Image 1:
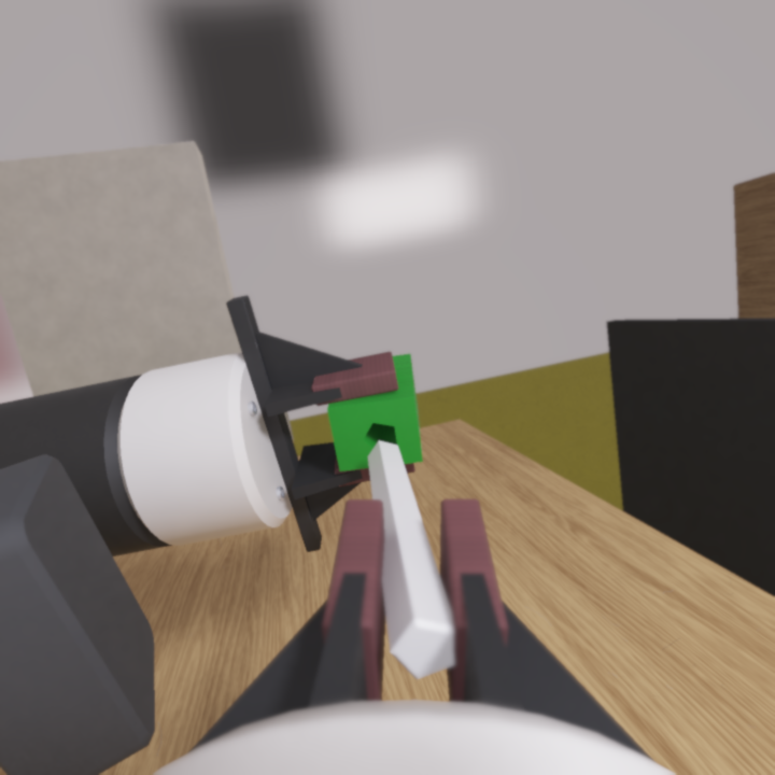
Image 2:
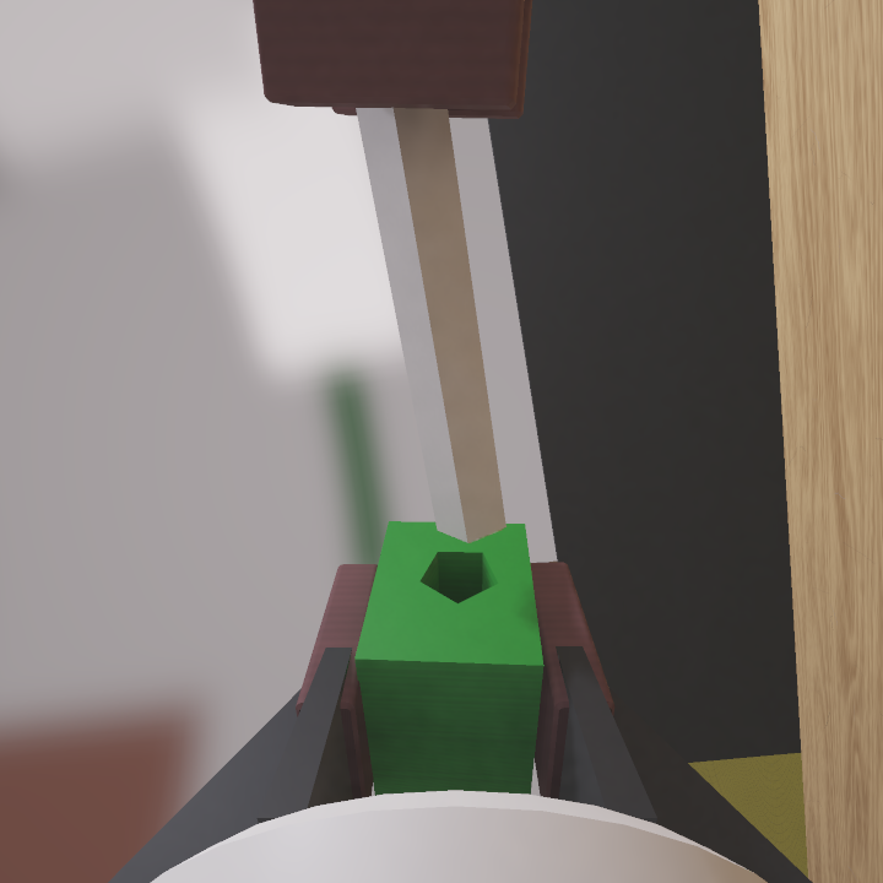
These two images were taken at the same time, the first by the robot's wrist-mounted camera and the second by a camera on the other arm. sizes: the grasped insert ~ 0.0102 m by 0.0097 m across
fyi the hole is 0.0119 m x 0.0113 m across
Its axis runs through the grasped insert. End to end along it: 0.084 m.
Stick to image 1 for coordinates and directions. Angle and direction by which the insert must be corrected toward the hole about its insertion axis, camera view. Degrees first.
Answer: 7° counterclockwise
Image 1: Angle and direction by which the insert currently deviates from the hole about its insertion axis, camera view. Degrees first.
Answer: 7° clockwise
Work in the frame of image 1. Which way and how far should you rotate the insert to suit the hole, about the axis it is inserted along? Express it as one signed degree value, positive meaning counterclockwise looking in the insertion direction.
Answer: +7°
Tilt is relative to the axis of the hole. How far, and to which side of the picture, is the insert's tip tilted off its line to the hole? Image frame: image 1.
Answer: 5° to the left
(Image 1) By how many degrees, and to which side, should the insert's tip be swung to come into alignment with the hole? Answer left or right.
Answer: 5 degrees, right
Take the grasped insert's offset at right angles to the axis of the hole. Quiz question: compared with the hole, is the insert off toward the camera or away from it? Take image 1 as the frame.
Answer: Away from it
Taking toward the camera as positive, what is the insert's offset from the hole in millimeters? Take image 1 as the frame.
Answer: -1.9 mm
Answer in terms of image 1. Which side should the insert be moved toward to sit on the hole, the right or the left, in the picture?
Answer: left
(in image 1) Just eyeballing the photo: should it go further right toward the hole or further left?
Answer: It should go further left.
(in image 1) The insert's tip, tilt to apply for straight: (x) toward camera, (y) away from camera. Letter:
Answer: x
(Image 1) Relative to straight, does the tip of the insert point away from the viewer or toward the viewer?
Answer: away
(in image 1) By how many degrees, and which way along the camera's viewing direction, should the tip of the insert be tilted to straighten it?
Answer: 10° toward the camera
